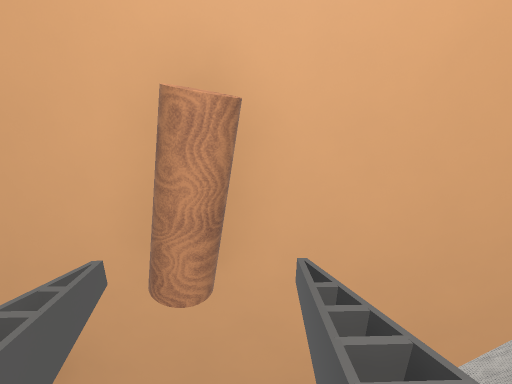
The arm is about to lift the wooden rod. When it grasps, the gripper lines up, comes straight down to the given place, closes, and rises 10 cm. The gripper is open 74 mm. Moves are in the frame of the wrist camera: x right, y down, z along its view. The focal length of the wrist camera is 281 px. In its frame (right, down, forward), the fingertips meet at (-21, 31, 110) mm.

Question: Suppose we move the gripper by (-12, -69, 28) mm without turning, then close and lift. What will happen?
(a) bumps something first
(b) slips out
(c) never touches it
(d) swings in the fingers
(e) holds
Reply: e
